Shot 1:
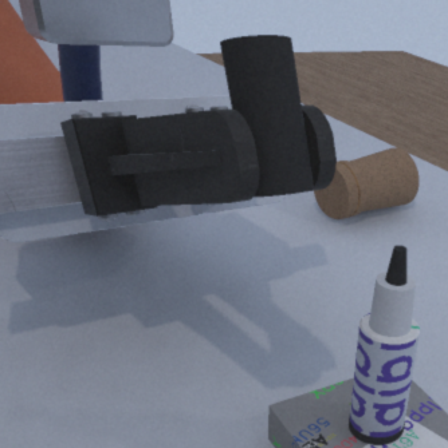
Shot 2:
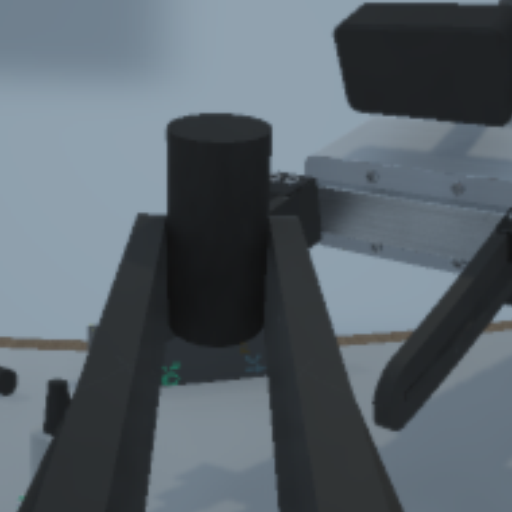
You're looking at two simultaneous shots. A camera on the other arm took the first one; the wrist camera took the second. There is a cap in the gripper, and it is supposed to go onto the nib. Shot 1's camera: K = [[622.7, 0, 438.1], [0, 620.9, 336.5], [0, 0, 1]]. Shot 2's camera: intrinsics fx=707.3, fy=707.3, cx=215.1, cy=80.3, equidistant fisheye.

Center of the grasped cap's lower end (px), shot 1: x=281, y=192
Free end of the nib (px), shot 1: x=400, y=248
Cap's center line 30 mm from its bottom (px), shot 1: x=257, y=50
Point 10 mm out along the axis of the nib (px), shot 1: x=405, y=212
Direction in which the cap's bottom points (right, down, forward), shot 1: [0.09, 0.94, 0.32]
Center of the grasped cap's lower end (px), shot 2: x=215, y=322
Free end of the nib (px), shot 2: x=57, y=381
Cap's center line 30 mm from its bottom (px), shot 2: x=219, y=140
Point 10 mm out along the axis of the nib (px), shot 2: x=56, y=327
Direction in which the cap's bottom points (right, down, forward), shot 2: [-0.02, 0.98, 0.21]
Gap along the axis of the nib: 14.1 mm
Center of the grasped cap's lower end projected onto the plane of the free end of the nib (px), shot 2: x=215, y=407
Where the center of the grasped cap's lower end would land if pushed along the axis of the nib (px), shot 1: x=280, y=248
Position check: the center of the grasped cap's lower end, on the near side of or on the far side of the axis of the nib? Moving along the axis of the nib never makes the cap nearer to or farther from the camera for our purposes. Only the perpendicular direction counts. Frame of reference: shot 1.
Near side
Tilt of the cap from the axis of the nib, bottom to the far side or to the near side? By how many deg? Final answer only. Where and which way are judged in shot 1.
Near side, 17°
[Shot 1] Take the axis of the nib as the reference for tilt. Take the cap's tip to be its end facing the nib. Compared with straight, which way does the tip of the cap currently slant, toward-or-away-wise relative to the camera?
Toward the camera
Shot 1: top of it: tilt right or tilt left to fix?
right
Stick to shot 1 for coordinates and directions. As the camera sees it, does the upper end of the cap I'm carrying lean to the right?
No
